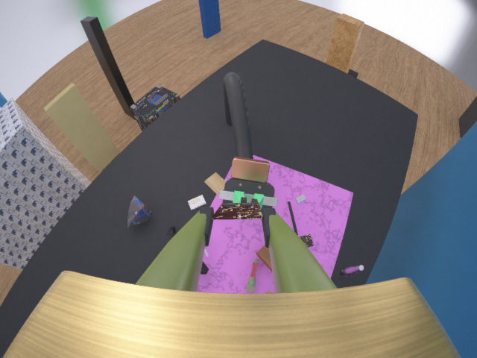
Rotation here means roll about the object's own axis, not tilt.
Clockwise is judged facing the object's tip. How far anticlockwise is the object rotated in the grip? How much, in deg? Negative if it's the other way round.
-3
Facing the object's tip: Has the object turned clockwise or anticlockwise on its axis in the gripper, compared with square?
clockwise
